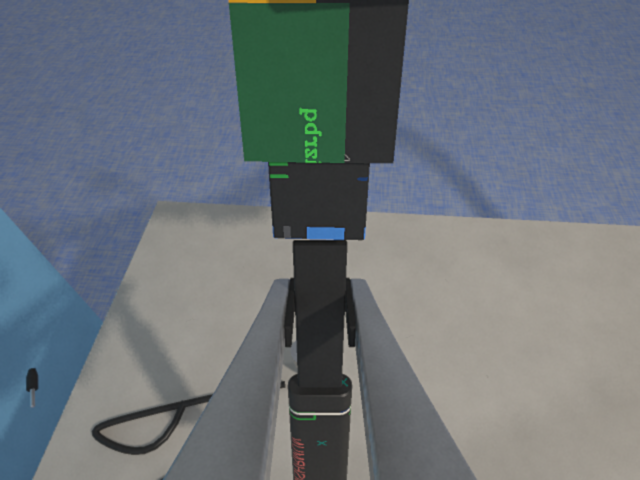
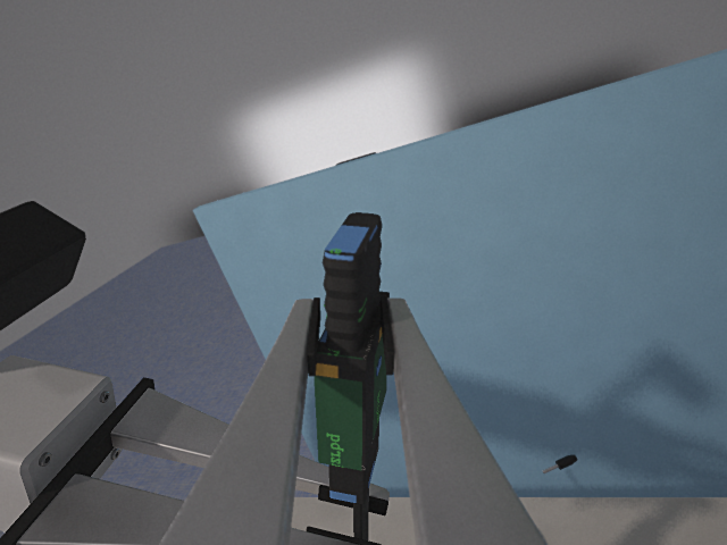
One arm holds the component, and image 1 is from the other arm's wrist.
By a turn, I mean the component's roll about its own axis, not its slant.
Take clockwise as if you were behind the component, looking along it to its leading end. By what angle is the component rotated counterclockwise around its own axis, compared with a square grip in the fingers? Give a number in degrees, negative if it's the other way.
-14

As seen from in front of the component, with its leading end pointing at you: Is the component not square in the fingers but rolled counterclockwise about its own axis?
yes

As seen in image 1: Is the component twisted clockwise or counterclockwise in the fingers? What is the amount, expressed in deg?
14° clockwise

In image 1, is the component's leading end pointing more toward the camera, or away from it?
away

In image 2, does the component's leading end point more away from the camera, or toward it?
away
